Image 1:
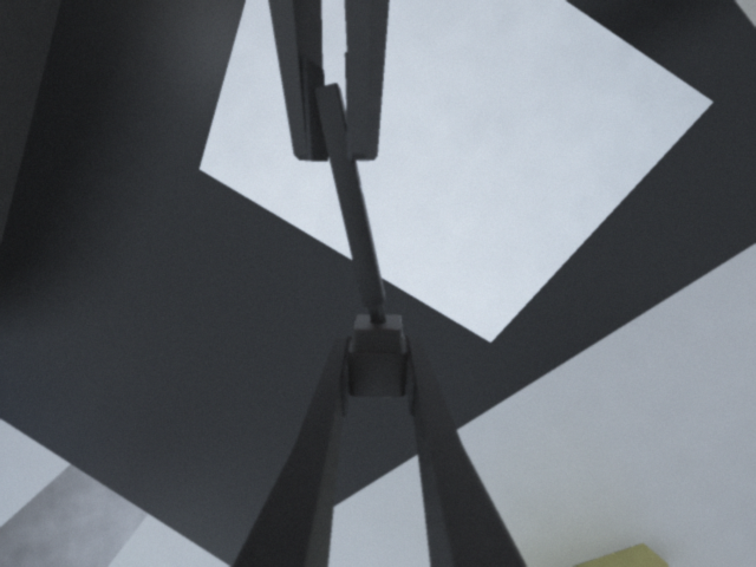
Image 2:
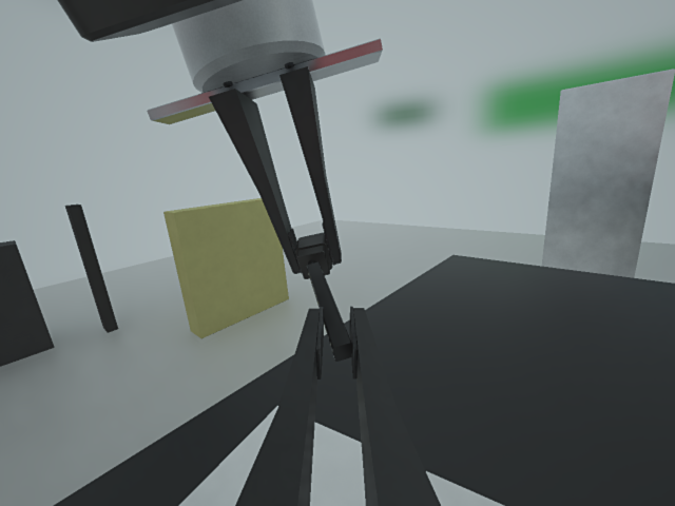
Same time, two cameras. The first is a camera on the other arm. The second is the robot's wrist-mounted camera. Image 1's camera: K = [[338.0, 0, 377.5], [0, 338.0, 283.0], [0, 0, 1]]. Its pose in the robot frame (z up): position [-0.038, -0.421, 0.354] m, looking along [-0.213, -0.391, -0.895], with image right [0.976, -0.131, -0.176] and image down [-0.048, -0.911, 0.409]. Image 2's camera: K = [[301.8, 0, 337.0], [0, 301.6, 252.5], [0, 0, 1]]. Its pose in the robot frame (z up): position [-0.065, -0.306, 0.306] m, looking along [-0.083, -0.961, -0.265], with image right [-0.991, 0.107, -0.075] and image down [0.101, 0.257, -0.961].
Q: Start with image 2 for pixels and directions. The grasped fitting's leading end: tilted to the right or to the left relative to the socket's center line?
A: Left
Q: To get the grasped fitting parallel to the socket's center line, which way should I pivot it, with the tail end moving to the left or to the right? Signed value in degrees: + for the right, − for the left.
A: -11
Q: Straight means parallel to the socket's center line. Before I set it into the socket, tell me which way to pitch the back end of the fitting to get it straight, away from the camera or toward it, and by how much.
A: Away from the camera by 4°
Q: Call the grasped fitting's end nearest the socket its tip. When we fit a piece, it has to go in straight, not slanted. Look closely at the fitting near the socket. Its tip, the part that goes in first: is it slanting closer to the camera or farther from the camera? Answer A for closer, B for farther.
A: B
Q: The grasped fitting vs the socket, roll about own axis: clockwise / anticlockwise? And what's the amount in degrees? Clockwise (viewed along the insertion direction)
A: Unclear from this view: probably between 21° clockwise and 11° anticlockwise. A closer look or another angle would help.
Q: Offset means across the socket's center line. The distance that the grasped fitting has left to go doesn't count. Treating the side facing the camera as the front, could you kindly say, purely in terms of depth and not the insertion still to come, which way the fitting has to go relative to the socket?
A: Toward the back
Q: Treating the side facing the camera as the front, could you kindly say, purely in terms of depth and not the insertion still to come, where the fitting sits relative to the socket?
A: In front of it
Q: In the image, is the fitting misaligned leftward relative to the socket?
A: Yes
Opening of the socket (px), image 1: (377, 321)
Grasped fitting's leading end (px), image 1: (378, 321)
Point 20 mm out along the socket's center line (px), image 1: (377, 266)
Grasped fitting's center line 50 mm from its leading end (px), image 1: (346, 176)
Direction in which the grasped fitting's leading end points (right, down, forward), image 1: [0.21, 0.96, 0.20]
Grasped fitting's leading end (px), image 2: (312, 263)
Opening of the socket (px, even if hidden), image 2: (313, 265)
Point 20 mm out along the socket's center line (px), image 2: (312, 284)
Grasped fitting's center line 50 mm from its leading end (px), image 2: (329, 312)
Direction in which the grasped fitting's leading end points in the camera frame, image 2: [-0.23, -0.41, 0.88]
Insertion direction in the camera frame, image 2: [-0.03, -0.47, 0.88]
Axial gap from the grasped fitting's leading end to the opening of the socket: 0.0007 m
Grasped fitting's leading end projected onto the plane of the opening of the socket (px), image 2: (312, 263)
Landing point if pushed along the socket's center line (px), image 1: (378, 323)
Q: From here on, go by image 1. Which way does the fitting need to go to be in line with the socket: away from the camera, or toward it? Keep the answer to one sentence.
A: It needs to go away from the camera.
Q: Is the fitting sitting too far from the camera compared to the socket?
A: No
